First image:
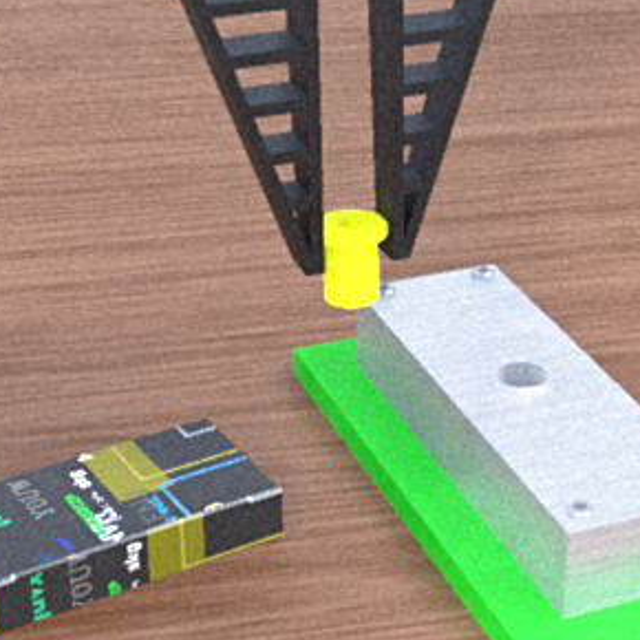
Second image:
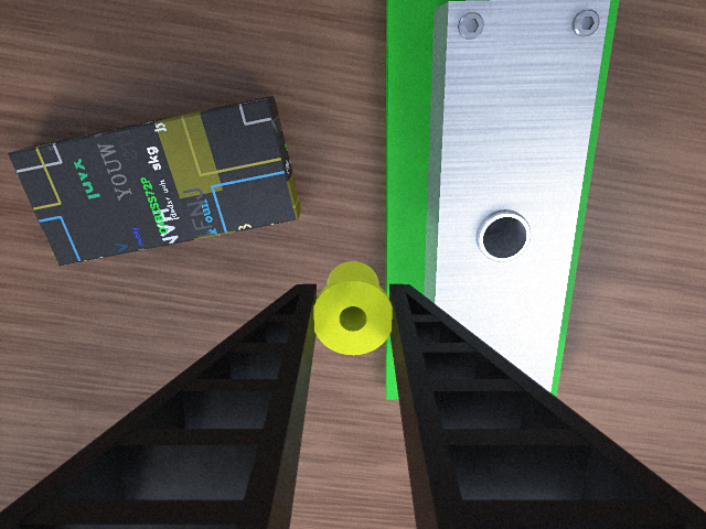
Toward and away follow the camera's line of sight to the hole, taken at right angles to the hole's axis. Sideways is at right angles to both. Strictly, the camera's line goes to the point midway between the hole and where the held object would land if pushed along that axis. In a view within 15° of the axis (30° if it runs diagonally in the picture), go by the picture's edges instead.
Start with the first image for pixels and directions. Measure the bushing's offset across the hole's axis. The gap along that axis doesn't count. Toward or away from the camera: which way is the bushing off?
Toward the camera
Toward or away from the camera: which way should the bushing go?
Away from the camera
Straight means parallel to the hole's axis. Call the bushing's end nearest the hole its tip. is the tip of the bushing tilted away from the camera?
no
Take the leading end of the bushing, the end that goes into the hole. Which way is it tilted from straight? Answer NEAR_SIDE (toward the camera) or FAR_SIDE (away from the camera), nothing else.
NEAR_SIDE
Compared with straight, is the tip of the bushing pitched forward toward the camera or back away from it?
The tip is pitched forward toward the camera.
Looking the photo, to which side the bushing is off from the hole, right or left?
Left
